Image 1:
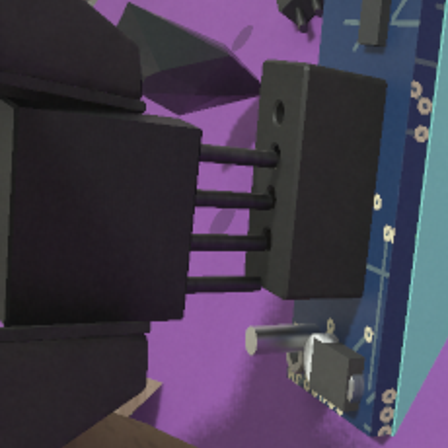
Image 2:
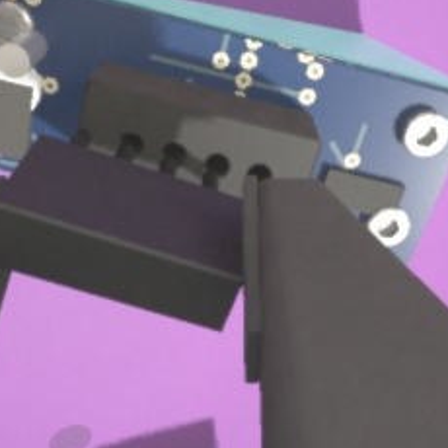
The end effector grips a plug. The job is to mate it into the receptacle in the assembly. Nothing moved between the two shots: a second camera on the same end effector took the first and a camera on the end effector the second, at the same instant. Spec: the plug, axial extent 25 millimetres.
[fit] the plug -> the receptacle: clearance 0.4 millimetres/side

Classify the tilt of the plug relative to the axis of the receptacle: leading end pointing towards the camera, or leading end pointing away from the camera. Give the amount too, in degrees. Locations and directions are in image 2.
towards, 2°

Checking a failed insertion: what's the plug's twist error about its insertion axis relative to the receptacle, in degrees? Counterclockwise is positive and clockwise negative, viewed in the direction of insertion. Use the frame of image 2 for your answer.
-5°

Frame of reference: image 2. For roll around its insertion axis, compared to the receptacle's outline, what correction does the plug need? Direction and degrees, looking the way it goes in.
Counterclockwise 5°

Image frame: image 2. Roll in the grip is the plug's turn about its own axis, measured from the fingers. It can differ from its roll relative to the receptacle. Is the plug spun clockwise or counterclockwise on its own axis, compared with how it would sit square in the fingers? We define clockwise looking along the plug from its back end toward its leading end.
clockwise

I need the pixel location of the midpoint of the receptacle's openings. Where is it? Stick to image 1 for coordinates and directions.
(272, 177)

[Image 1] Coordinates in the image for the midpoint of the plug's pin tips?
(265, 222)

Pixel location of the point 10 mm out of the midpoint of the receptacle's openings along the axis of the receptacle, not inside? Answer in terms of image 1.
(179, 168)

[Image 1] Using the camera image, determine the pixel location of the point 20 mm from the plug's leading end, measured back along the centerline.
(62, 215)

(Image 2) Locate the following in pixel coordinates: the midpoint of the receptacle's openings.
(195, 160)

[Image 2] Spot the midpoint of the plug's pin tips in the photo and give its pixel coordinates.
(147, 157)

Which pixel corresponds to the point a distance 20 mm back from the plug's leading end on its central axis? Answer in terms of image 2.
(121, 244)

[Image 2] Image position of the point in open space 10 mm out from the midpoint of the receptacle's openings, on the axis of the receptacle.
(191, 195)

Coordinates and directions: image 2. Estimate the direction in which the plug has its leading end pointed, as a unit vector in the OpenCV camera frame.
[0.02, -0.50, 0.87]

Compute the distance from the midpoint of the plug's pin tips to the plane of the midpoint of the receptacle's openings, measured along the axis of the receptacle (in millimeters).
0.6 mm

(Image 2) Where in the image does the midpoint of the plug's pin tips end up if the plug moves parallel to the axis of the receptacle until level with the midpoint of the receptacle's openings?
(148, 156)

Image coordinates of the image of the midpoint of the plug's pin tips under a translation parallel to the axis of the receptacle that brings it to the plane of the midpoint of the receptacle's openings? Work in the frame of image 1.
(270, 223)
